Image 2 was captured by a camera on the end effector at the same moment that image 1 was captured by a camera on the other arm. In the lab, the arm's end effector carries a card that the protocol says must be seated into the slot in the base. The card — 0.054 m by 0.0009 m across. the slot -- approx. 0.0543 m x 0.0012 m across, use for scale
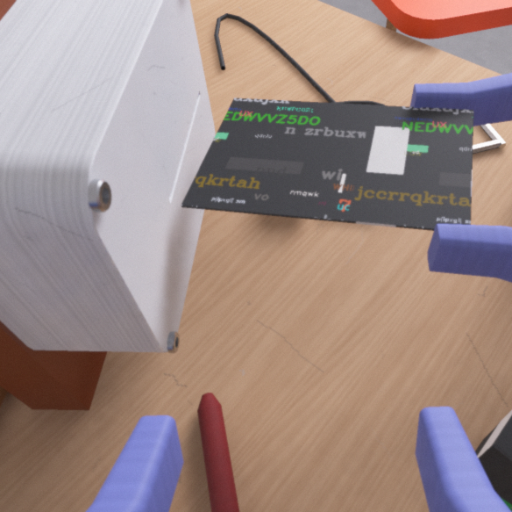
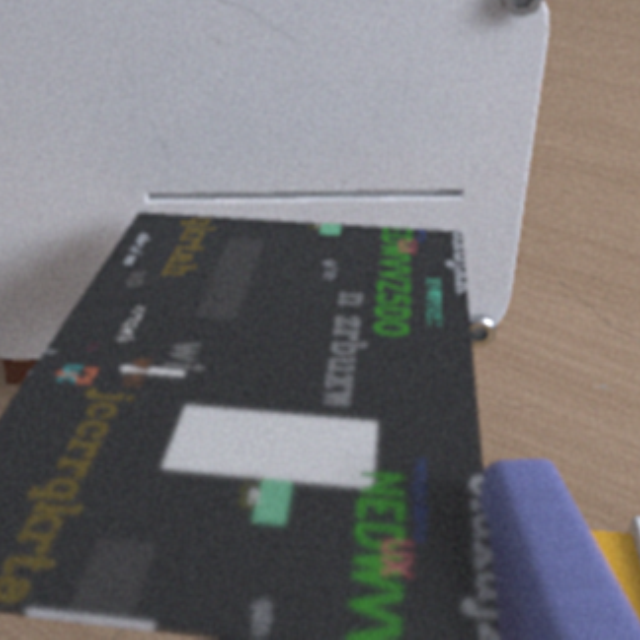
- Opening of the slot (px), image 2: [305, 196]
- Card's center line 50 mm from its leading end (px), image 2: [247, 393]
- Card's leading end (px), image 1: [209, 147]
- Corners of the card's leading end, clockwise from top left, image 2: [146, 211], [453, 230], [453, 235], [146, 216]
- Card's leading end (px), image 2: [297, 223]
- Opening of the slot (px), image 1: [186, 141]
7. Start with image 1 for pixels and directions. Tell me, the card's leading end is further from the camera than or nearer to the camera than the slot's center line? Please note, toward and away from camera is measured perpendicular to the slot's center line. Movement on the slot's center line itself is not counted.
Nearer
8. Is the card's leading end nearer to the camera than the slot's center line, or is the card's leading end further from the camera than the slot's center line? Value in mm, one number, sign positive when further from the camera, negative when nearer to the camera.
-1.1
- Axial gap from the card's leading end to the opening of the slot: 8.0 mm
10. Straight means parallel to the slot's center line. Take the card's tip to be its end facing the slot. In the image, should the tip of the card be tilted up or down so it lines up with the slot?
down
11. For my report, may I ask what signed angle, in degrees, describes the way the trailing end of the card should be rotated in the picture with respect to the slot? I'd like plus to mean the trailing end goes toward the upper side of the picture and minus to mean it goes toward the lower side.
+2°
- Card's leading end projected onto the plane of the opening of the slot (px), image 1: [185, 146]
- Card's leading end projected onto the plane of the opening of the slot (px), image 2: [294, 199]
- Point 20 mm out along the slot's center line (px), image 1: [245, 143]
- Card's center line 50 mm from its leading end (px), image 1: [356, 157]
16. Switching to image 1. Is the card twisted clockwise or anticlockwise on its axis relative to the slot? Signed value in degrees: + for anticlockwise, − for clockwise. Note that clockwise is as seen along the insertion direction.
1
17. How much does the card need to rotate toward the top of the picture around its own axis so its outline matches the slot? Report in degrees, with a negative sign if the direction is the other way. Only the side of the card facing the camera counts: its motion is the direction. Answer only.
1
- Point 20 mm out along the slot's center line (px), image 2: [314, 258]
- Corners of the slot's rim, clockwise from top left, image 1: [199, 93], [199, 96], [171, 199], [170, 196]
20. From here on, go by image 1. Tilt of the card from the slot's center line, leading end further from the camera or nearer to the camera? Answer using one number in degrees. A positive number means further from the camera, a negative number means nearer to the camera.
12
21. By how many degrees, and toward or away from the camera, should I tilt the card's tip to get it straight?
12 degrees, toward the camera.
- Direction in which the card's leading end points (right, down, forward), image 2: [0.14, -0.35, 0.92]
